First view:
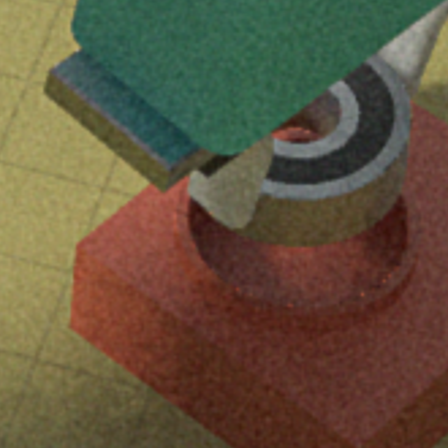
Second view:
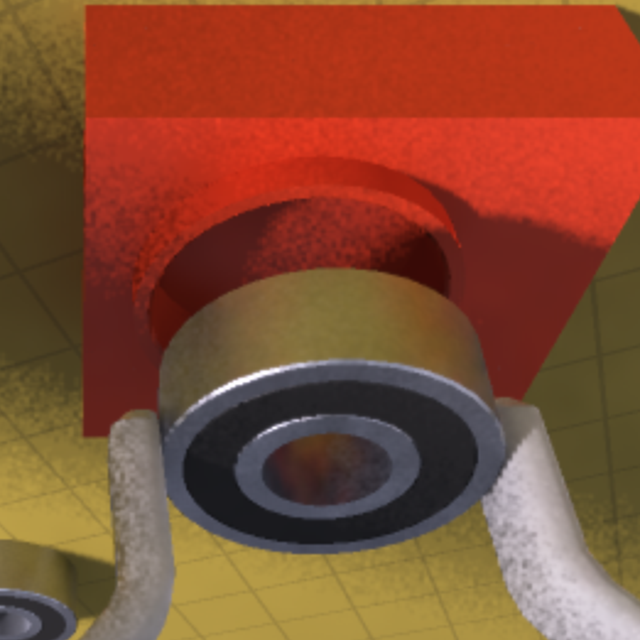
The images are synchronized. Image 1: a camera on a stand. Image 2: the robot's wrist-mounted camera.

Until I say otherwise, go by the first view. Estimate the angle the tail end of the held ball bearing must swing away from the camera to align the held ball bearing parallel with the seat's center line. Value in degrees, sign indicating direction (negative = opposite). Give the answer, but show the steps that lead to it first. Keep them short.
If it were straight, the held ball bearing would be seen about 42° from end-on
It's seen about 40° from end-on
Its tail end leans 42 - 40 = 2° toward the camera, so its leading end points away from the camera
So: 2
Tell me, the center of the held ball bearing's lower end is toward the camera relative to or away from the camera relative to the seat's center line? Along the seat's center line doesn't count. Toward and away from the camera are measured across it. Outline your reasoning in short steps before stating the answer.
The first view: leading end at [295, 160], seat at [298, 220]
The second view: leading end at [315, 381], seat at [295, 310]
Let g be the gap along the axis, d the offset away from the first view's camera, and s the offset to the right in the first view
s ≈ -1.9 mm
In the first view it looks 9.4 mm out along the axis: 0.66 g + 0.75 d = 9.4
In the second view it looks 8.2 mm out along the axis: 0.75 g - 0.19 d + 0.63 s = 8.2
Solving: g = 12.8 mm, d = 1.2 mm
So: away
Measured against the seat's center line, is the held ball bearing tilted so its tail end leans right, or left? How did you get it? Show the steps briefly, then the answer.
Leading end at [295, 160]
10 mm back along its center line: [298, 120]
If it were straight, that would be at [301, 118]
The difference has a component of 3.4 px left
At about 6.41 px/mm, that's 3.4 / 6.41 = 0.5 mm
Its tail end leans asin(0.5 / 10) = 3° that way, so its leading end points right
So: left
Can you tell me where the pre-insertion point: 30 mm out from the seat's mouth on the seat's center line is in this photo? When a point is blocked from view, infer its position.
[317, 95]
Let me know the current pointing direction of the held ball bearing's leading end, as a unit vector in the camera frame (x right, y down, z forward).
[0.08, 0.61, 0.79]
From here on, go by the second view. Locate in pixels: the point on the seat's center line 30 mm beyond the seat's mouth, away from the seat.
[336, 525]
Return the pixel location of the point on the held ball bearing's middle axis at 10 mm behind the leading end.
[324, 454]
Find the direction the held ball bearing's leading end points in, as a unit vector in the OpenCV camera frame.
[0.07, -0.76, 0.65]
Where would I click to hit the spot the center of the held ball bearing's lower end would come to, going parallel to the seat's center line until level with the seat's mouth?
[299, 297]
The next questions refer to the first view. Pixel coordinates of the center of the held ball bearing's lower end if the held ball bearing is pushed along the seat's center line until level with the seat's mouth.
[287, 213]
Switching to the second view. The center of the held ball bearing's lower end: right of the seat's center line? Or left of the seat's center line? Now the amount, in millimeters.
right, 0.7 mm
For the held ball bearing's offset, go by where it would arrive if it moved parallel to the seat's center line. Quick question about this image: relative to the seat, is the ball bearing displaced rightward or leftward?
It's displaced rightward.
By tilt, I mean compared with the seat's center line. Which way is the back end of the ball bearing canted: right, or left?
It's canted left.
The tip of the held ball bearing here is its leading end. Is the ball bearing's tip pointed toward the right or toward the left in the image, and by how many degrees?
Toward the right, 3°
